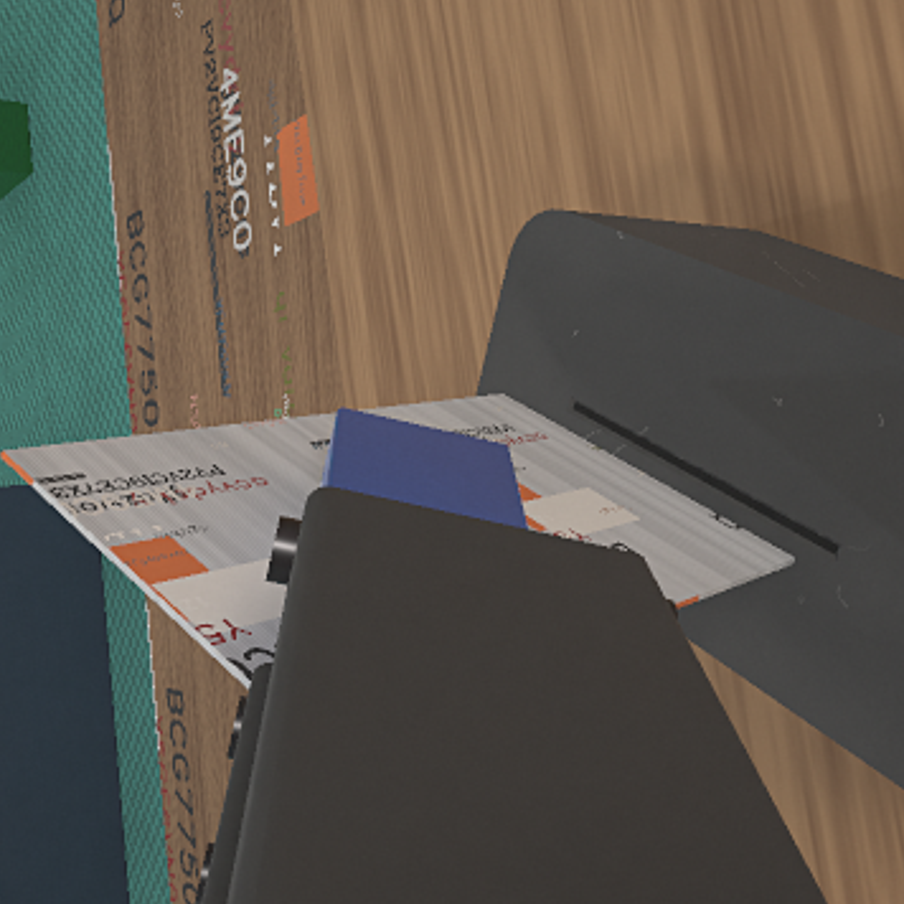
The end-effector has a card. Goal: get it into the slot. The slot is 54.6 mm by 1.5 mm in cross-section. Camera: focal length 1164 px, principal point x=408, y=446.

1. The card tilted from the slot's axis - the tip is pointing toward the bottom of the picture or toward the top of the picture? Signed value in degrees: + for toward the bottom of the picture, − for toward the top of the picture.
-4
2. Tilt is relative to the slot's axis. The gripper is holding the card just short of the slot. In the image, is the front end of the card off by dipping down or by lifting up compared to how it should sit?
up
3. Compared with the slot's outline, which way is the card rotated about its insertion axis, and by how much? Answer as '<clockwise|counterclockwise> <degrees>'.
clockwise 3
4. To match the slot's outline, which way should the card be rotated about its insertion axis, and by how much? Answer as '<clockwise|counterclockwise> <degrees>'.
counterclockwise 3
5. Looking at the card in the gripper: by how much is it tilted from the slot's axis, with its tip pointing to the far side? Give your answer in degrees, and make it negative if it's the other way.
9
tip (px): x=635, y=470
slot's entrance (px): x=688, y=470
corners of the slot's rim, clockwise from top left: x=575, y=403, x=831, y=543, x=827, y=552, x=573, y=411
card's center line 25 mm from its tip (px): x=530, y=493
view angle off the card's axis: 34°
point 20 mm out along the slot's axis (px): x=598, y=478
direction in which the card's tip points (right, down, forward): [0.69, -0.10, 0.71]
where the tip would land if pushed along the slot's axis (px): x=693, y=465
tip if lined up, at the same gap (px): x=630, y=475
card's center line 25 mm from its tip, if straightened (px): x=508, y=482
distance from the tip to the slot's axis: 1 mm
